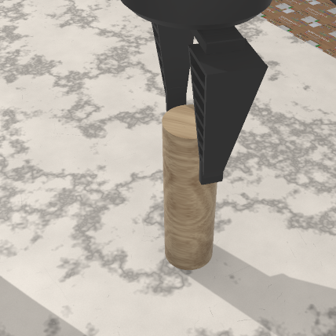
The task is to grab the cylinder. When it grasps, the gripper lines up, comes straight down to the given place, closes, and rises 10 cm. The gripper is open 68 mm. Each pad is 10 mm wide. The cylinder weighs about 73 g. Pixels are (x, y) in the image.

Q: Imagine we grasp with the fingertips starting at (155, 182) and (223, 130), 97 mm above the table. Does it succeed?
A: Yes.
